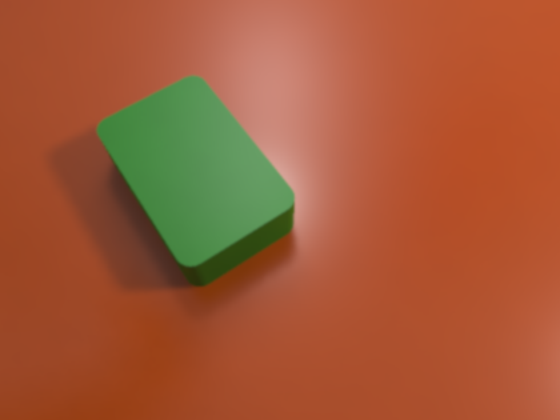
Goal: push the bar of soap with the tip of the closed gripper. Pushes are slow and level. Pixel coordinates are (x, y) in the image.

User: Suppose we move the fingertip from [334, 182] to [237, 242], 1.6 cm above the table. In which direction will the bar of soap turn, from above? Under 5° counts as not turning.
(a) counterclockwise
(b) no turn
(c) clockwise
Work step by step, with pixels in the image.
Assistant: In the image, it goes mostly left.
The center of mass is at [196, 176]. Projected to the push's height, it's at [194, 171].
The push's line passes below the center of mass.
Pushing left, below the center of mass, turns it clockwise.
Answer: c
